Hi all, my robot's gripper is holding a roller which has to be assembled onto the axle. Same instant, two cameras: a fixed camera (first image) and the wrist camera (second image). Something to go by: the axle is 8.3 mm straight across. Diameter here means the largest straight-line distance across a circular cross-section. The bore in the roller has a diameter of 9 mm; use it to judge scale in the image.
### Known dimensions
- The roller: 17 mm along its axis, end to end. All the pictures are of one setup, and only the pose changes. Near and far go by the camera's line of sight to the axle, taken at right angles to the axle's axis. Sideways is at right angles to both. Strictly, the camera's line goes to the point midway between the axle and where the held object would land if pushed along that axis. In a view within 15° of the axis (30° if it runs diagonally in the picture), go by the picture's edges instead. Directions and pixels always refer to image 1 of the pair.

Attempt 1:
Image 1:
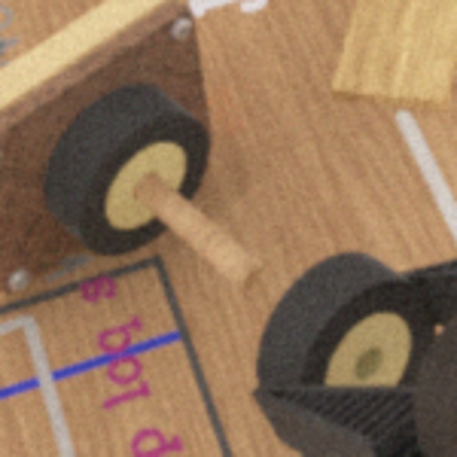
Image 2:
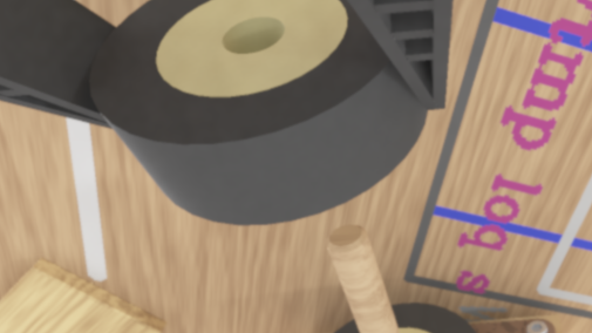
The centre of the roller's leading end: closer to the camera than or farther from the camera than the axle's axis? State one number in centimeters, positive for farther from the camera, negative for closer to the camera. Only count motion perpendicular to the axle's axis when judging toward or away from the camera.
-0.37
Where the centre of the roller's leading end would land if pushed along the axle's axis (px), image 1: (250, 268)

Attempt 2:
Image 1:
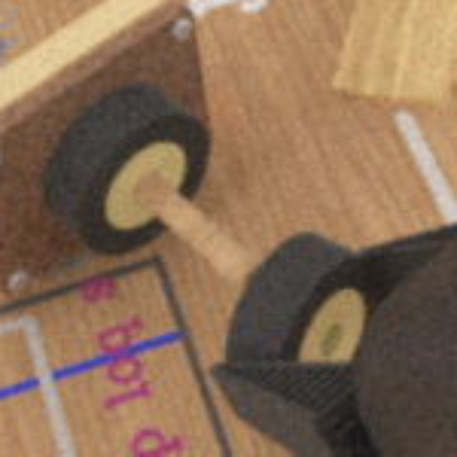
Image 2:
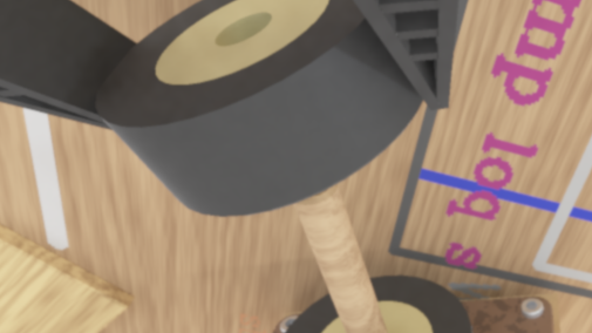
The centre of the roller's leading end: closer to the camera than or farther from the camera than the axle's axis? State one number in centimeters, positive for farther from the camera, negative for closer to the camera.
-0.12
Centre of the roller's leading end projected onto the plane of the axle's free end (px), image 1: (244, 283)

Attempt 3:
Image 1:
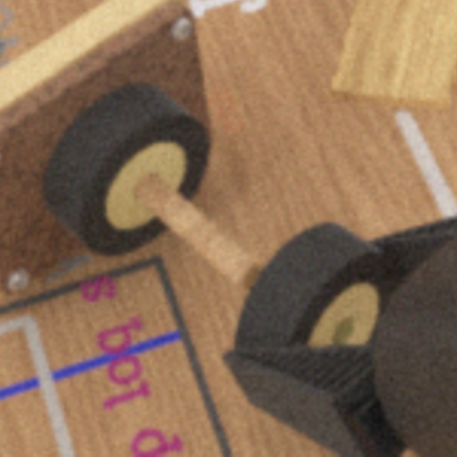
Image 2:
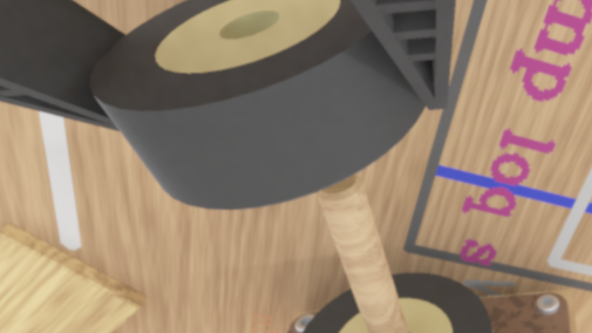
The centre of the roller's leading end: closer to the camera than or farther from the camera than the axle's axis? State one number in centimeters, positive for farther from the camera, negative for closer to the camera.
0.07
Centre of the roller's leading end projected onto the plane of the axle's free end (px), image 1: (260, 271)
